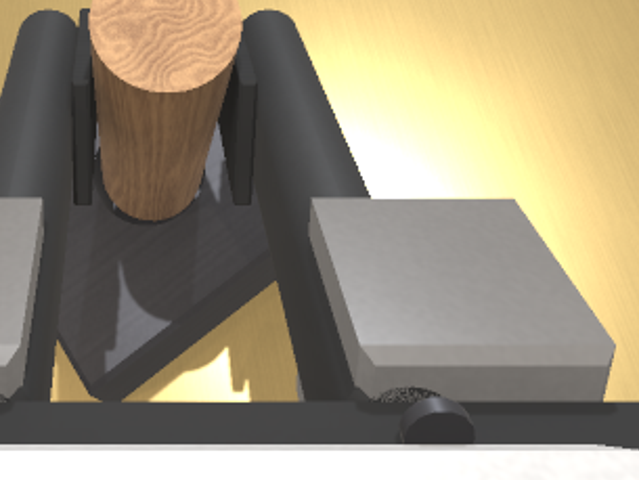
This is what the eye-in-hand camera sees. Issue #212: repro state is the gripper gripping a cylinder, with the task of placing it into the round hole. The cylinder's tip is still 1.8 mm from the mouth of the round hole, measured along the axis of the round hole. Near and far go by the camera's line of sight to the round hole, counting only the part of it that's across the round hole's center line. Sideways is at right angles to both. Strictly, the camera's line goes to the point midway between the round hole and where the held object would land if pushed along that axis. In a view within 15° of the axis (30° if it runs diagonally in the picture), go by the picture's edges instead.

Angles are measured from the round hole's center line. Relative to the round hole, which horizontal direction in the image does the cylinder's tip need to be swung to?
Right
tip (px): (151, 170)

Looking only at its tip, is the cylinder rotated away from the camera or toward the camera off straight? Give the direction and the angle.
Away from the camera, 6°

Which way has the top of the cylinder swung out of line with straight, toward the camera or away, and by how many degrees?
Toward the camera, 6°
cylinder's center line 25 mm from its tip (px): (155, 130)

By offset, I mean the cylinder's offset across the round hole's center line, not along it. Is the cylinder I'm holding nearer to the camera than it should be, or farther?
It's nearer than it should be.

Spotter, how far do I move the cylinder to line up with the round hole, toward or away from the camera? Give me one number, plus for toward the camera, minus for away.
-1.3 mm
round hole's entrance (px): (148, 168)
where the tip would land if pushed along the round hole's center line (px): (153, 172)
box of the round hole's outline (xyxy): [93, 114, 205, 225]
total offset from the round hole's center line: 1.3 mm
